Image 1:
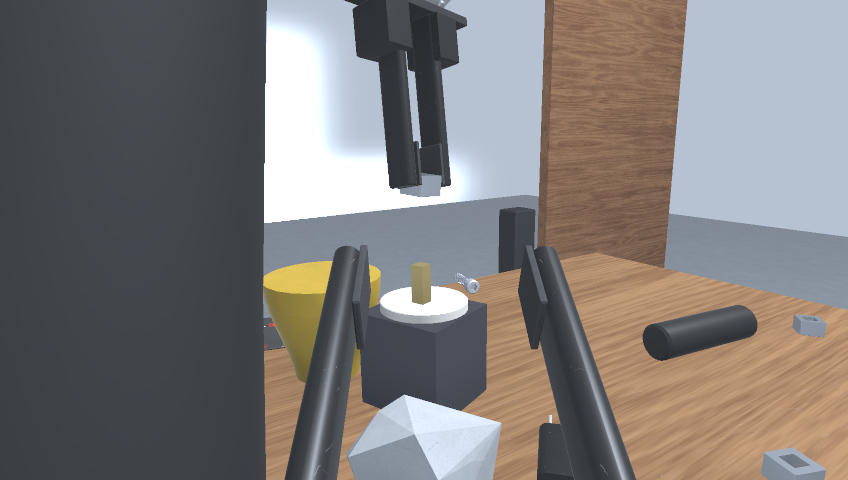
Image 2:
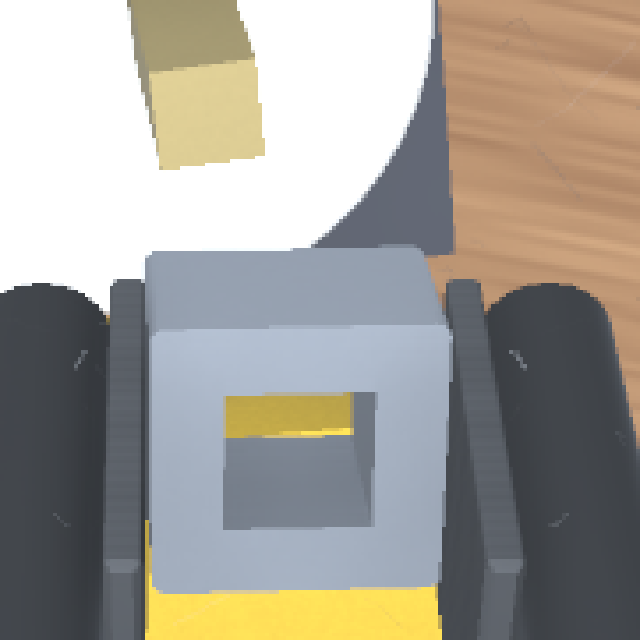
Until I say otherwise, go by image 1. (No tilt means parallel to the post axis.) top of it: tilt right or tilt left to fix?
left
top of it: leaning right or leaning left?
right
